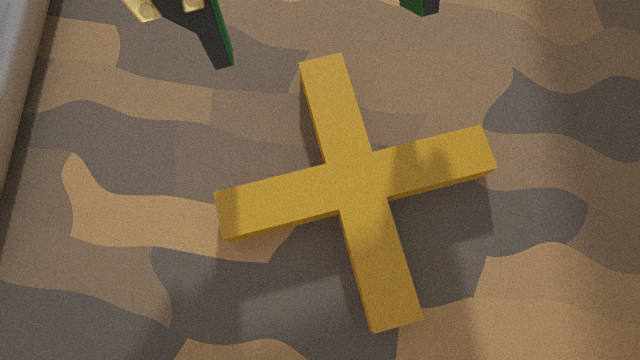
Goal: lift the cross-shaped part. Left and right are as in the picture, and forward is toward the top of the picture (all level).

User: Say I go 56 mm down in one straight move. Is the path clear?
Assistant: No.
